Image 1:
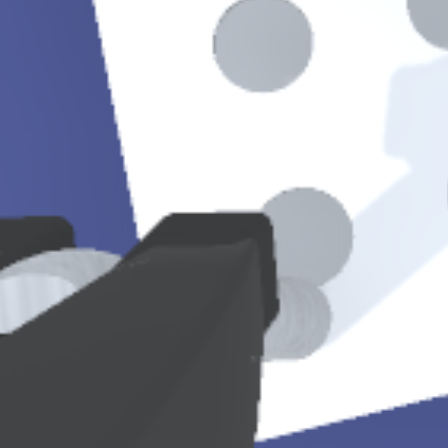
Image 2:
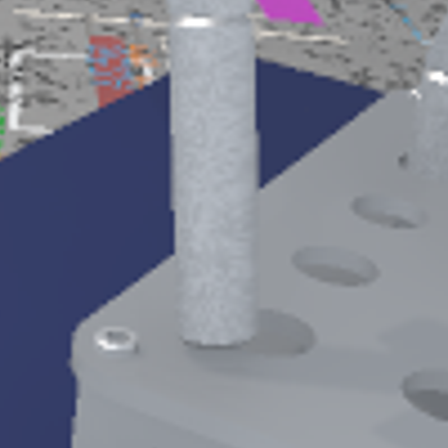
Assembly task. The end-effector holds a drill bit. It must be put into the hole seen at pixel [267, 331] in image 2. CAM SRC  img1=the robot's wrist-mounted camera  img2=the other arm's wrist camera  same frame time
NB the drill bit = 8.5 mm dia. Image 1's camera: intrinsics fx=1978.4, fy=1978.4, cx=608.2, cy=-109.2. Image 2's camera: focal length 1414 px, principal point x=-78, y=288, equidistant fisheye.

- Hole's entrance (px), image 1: x=302, y=238
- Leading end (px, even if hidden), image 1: x=293, y=319
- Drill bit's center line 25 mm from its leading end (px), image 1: x=225, y=315
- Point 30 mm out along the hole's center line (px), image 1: x=295, y=236
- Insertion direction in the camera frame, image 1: [-0.13, 0.18, 0.98]
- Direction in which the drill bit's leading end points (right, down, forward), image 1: [0.10, 0.22, 0.97]
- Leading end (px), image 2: x=217, y=339
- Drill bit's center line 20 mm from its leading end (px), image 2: x=214, y=148
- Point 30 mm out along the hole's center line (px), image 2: x=311, y=66
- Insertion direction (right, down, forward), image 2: [-0.05, 0.89, 0.46]
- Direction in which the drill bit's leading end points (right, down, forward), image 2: [0.07, 0.96, 0.27]
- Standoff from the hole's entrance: 2 mm
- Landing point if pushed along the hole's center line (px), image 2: x=215, y=352
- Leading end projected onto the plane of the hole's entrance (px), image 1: x=294, y=318

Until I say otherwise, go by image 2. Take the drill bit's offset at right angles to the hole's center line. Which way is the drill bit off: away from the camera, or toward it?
toward

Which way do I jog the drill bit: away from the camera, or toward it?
away

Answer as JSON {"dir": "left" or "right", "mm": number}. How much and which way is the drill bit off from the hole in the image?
{"dir": "left", "mm": 5}

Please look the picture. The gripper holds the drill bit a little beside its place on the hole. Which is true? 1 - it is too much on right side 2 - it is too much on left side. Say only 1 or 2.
2

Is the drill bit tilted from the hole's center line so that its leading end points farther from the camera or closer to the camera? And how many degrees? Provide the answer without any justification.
10 degrees closer

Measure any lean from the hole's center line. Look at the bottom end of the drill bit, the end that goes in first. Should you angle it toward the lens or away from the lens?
away

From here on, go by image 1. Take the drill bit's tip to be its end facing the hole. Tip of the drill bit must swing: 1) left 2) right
1
